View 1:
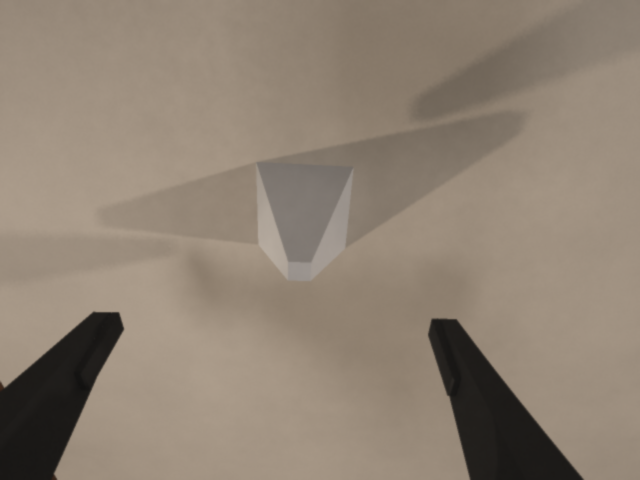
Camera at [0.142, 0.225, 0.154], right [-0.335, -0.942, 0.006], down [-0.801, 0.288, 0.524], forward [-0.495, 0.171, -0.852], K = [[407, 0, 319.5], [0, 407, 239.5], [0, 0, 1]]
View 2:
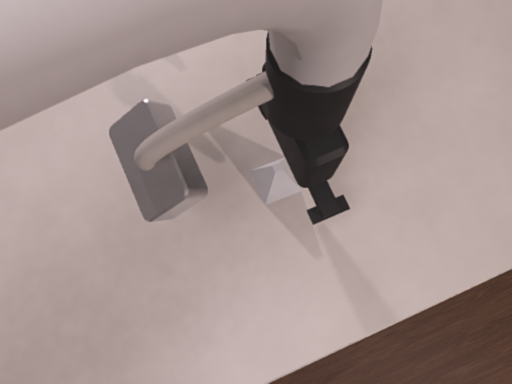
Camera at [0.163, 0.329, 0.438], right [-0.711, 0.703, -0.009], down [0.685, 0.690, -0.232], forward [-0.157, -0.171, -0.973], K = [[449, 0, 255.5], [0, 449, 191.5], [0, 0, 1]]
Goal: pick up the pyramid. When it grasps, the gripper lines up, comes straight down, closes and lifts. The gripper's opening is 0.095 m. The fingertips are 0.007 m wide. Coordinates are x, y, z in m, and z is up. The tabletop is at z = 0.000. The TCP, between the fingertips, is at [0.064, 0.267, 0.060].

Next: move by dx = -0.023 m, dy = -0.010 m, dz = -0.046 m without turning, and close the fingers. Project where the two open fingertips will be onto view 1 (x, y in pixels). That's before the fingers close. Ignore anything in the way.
[217, 278] and [437, 282]

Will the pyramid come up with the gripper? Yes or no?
No

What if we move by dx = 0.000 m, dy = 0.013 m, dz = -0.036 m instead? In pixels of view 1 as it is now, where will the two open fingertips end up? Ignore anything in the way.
[131, 264] and [374, 269]

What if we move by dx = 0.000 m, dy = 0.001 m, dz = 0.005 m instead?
[113, 332] and [431, 338]

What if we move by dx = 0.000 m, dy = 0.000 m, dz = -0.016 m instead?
[142, 286] and [418, 292]

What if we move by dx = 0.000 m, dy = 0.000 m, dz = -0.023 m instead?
[148, 275] and [414, 281]

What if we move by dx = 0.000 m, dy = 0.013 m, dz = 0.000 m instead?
[86, 330] and [387, 336]

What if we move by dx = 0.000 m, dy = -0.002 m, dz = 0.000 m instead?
[126, 318] and [434, 324]
